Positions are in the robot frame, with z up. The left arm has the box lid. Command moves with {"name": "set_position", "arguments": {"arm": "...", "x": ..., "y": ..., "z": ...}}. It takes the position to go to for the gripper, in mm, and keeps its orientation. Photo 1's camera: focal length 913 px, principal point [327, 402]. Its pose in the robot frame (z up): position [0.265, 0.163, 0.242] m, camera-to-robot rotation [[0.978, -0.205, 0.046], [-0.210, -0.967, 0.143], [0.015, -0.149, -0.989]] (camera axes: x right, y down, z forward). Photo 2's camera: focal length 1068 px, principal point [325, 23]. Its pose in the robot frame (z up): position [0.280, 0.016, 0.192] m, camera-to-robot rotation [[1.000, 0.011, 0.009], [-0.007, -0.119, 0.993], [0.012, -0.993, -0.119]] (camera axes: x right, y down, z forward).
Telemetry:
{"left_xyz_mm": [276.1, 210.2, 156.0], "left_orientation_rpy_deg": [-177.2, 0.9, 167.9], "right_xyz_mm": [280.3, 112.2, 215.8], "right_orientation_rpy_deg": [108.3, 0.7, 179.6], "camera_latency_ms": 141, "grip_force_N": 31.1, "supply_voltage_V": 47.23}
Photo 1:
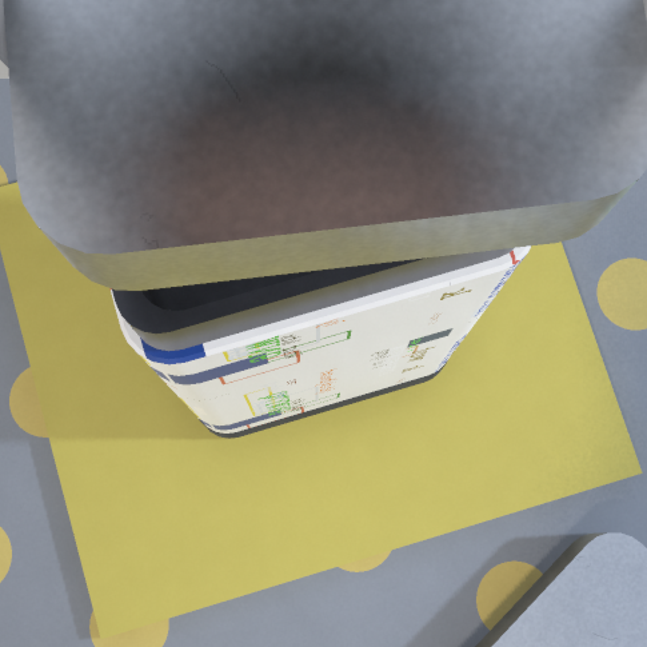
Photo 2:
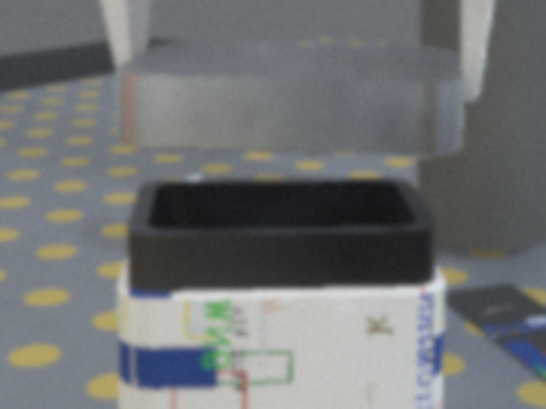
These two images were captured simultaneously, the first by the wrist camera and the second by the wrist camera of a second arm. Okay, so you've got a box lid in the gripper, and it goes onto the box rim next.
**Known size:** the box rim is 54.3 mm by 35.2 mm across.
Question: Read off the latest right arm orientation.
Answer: [108.3, 0.7, 179.6]
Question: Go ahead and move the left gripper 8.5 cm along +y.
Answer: {"name": "set_position", "arguments": {"arm": "left", "x": 276.1, "y": 295.2, "z": 156.0}}
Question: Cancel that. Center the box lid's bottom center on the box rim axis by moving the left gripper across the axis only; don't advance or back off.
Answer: {"name": "set_position", "arguments": {"arm": "left", "x": 273.4, "y": 209.8, "z": 156.0}}
